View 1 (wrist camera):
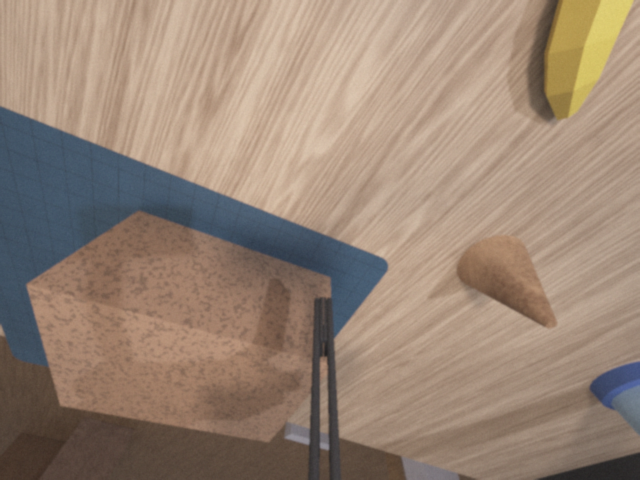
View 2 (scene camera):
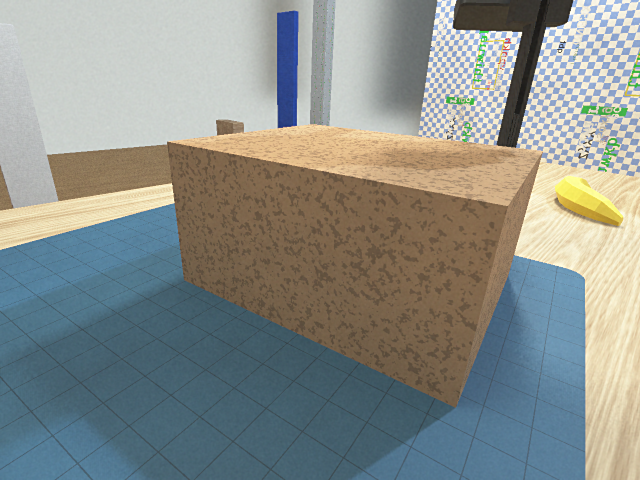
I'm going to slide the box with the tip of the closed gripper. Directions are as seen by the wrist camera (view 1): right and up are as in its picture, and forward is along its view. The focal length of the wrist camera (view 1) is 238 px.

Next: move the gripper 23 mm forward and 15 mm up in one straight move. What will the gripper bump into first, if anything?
Nothing
